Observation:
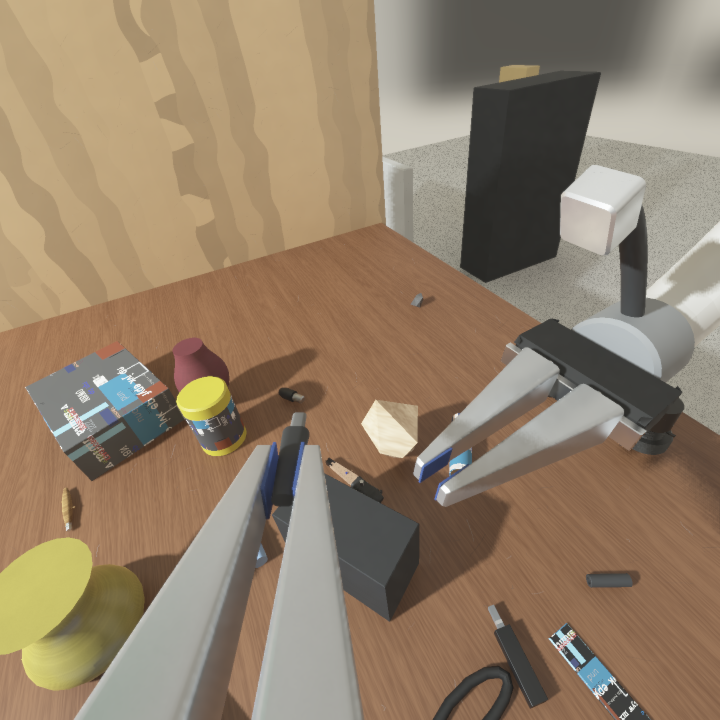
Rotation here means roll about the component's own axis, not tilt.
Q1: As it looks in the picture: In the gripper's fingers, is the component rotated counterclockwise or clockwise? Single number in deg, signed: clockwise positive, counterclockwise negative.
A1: 1

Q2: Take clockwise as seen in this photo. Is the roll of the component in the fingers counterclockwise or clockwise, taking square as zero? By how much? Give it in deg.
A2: 1 degree clockwise
